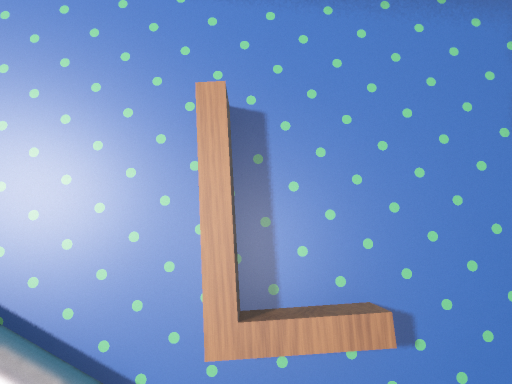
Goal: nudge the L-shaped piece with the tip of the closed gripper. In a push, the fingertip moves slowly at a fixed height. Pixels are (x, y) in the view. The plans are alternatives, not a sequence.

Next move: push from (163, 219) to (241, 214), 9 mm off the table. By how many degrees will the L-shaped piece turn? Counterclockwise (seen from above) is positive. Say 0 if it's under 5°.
-18

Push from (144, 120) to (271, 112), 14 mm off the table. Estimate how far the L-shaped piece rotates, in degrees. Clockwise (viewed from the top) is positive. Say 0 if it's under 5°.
24

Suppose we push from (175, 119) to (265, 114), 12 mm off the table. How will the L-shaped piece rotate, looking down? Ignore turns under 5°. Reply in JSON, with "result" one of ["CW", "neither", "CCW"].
{"result": "CW"}
